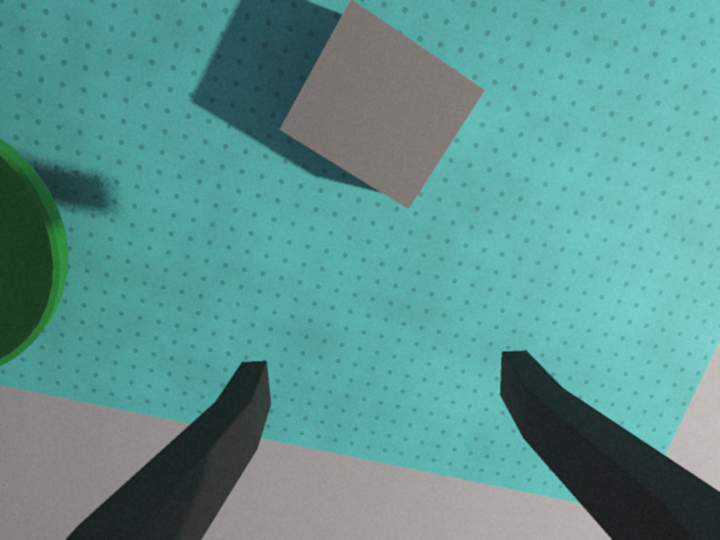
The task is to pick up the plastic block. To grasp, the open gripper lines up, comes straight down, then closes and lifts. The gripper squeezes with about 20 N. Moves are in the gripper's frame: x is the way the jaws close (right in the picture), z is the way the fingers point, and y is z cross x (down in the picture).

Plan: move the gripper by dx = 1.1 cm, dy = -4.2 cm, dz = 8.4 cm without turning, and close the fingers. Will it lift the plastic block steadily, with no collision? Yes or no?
No
